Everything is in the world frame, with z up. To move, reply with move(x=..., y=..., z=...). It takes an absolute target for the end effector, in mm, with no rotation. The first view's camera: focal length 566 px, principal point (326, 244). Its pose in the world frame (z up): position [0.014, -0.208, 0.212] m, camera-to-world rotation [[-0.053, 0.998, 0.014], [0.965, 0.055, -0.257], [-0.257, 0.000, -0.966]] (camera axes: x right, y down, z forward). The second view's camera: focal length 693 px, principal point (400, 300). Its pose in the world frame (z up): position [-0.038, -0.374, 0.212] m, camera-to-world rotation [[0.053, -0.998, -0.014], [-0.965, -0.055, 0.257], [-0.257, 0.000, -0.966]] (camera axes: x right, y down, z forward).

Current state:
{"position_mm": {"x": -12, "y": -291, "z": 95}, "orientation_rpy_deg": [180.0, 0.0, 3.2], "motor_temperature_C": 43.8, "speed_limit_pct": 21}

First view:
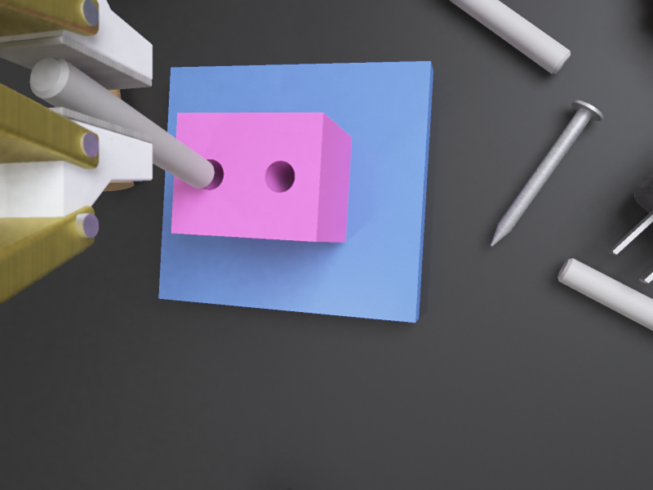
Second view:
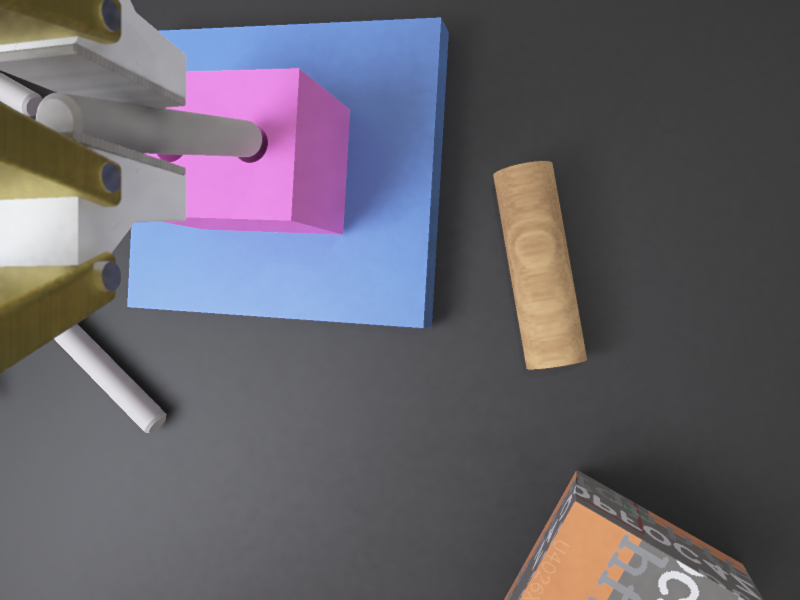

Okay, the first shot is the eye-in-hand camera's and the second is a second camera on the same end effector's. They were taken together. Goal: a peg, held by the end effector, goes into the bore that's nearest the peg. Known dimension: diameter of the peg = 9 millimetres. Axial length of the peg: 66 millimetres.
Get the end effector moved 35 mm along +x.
move(x=23, y=-291, z=95)
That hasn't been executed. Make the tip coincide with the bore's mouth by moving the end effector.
move(x=-13, y=-290, z=92)
